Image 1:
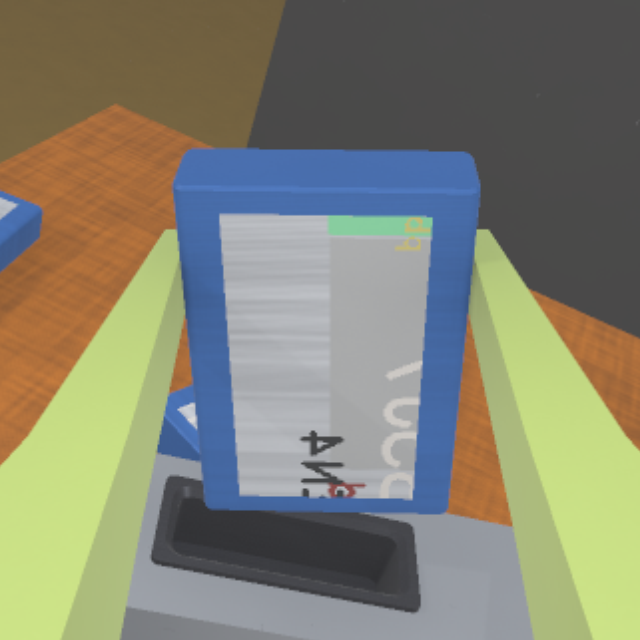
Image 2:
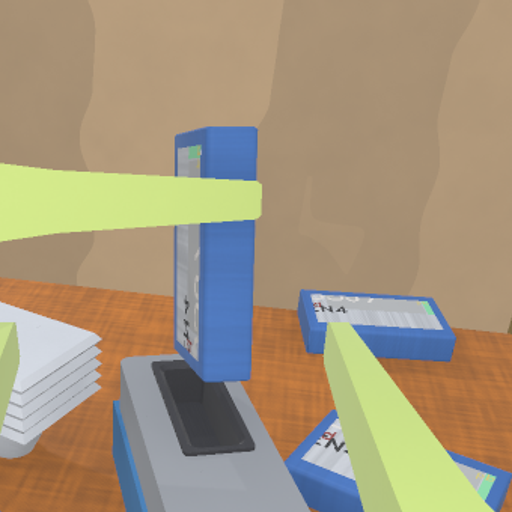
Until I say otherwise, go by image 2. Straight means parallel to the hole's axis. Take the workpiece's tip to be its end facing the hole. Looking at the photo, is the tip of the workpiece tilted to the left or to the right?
To the right.
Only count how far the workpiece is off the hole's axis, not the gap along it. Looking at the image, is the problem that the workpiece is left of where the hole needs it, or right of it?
It's right of it.
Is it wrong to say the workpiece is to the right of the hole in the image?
No
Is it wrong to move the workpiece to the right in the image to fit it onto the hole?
Yes
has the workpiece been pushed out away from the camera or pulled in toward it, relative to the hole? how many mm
pulled in toward the camera, 2.8 mm
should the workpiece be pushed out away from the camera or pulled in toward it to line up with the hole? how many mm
pushed out away from the camera, 2.8 mm
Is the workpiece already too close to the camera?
Yes
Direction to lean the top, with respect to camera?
Toward the camera.
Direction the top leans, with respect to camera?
Away from the camera.
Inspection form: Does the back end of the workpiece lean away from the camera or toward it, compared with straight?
The back end leans 16° away from the camera.
